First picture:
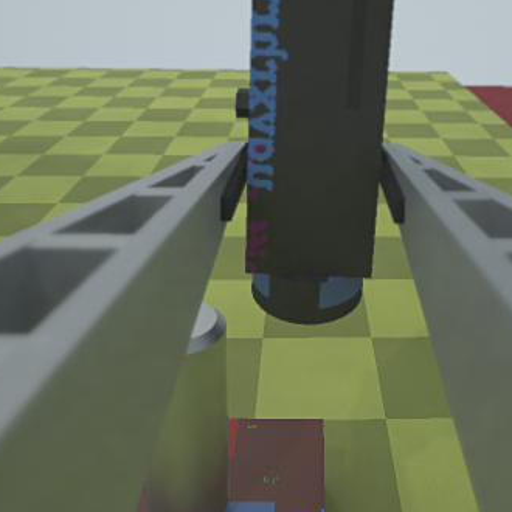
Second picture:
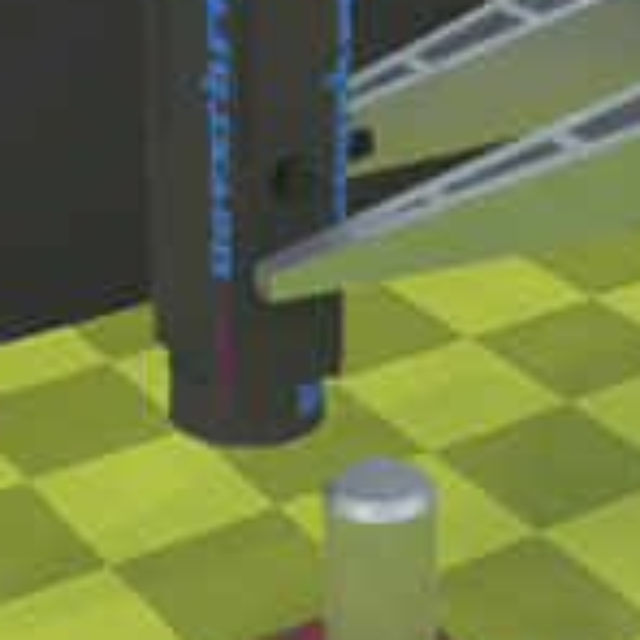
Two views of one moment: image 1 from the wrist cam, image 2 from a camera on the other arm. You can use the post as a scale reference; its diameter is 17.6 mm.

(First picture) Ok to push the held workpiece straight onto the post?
No. Swing the held workpiece's top 4° further from the camera, pivoting on its leading end. Shift the held workpiece 26 mm to the left and 6 mm nearer to the camera. Then slide it straight on.

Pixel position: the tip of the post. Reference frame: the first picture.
[183, 319]

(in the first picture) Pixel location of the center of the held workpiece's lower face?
[306, 288]

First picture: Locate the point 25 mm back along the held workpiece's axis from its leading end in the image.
[312, 185]

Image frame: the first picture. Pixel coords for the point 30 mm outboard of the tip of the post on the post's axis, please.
[179, 183]

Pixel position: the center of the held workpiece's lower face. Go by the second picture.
[246, 414]

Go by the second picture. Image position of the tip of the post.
[379, 480]

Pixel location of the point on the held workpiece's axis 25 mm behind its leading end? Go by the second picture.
[245, 265]

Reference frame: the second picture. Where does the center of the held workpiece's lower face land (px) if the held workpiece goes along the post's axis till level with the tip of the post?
[247, 425]

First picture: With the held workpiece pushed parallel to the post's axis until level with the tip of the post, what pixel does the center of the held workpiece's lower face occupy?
[306, 297]

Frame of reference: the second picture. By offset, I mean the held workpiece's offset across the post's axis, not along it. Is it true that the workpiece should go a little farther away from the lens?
No

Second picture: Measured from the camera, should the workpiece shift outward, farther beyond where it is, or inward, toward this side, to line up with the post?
Inward
